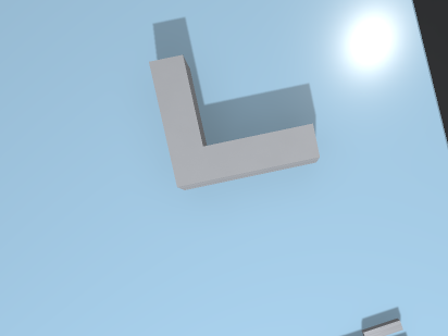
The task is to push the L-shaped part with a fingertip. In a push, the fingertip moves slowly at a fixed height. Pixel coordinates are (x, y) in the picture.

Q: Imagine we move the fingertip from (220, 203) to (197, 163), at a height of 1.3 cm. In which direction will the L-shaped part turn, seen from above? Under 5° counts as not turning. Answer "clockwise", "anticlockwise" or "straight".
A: clockwise

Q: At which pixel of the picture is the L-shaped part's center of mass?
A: (220, 139)

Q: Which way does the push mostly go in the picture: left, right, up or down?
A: up
